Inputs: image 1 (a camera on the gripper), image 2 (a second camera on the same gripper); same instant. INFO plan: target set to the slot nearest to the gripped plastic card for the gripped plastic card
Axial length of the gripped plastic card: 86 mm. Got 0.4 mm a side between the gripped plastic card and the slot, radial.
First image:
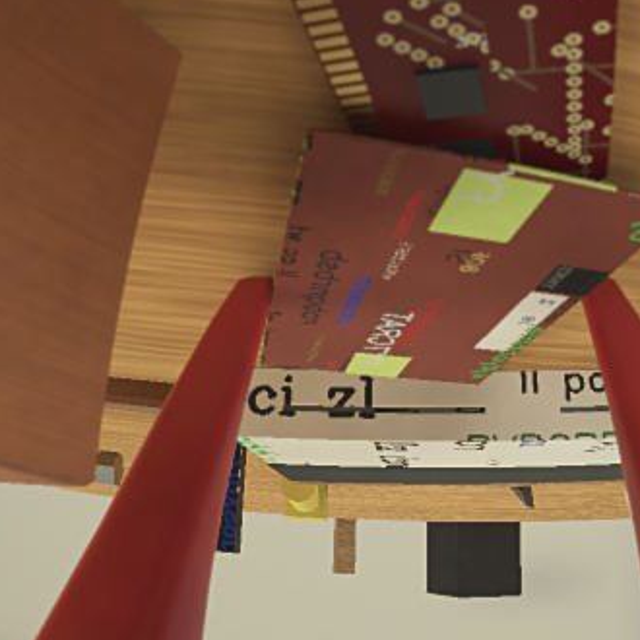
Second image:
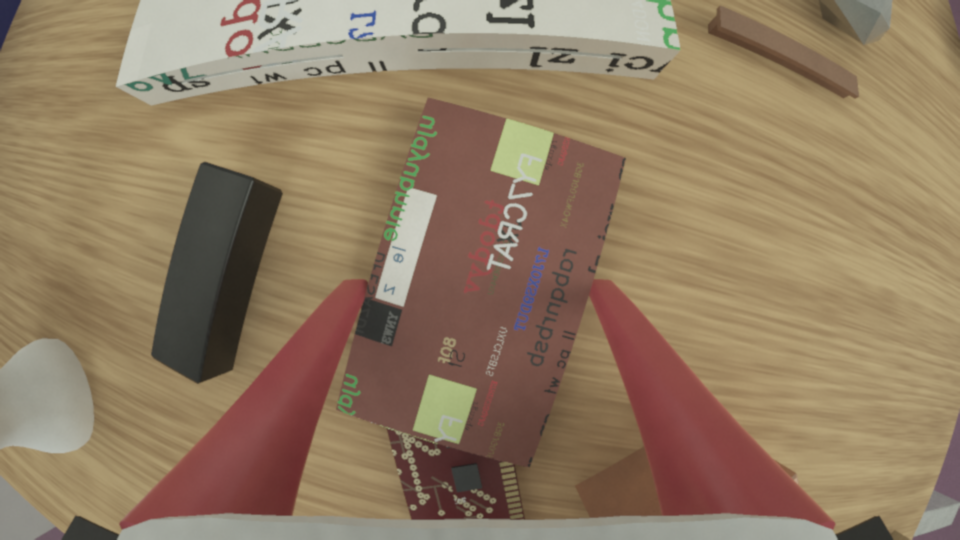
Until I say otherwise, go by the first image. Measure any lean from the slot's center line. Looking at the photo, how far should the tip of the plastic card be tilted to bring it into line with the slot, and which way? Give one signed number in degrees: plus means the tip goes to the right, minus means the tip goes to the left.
17°
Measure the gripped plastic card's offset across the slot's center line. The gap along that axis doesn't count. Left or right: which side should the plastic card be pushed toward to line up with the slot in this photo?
right
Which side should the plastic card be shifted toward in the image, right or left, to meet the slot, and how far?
Right, 1.4 mm
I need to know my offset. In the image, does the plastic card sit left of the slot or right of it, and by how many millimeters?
Left of it, 1.4 mm
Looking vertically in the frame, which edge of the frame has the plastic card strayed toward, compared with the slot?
The top edge
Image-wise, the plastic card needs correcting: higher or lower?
Lower
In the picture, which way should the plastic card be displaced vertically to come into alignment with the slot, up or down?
Down
